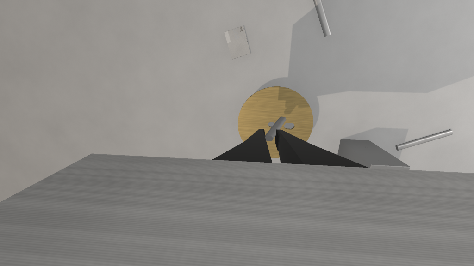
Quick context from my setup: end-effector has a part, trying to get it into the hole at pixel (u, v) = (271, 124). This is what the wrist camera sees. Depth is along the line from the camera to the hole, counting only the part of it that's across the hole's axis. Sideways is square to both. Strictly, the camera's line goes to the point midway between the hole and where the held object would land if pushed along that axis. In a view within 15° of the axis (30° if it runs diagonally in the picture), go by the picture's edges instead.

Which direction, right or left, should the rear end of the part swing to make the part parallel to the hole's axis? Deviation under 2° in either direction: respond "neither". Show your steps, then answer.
Tip at (282, 118)
50 mm back along its center line: (272, 133)
If it were straight, that would be at (290, 133)
The difference has a component of 17.0 px left
At about 1.17 px/mm, that's 17.0 / 1.17 = 14.5 mm
Its rear end leans asin(14.5 / 50) = 17° that way, so its tip points right
Answer: Right
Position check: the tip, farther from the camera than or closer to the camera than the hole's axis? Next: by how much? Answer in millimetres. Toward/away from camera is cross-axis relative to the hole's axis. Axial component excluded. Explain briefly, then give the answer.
Tip at (282, 118), hole at (271, 124)
Gap along the axis ≈ 15.9 mm
Pushed straight in, it lands at (280, 115)
Its miss has a component of 5.3 px closer to the camera
Scale that way ≈ 0.8 px/mm
Offset = 5.3 / 0.8 = 6.6 mm
Answer: Closer, 6.6 mm
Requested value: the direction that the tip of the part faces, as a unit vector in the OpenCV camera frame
[0.39, -0.31, 0.87]
